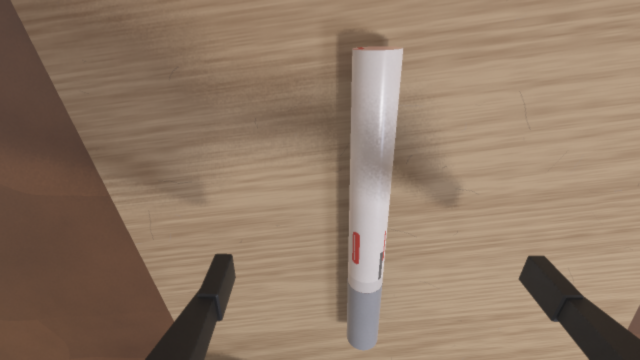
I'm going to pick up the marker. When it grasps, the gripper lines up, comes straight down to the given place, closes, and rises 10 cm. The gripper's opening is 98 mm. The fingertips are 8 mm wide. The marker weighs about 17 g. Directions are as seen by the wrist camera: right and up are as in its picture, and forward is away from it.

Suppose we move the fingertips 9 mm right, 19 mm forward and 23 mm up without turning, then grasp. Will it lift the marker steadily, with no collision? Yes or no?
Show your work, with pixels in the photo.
Open fingertips: (270, 195) and (513, 198)
Their height above the table: 8 mm
Way in: clear.
The fingers overlap it by 8 mm from their tips.
Width at the pads: 16 mm
Once gripped, the pads press on it about 5° from head-on.
Weight: about 17 g
Center of mass: (367, 228), 16 mm horizontally from the middle of where it's gripped
The pads can hold that.
Answer: Yes
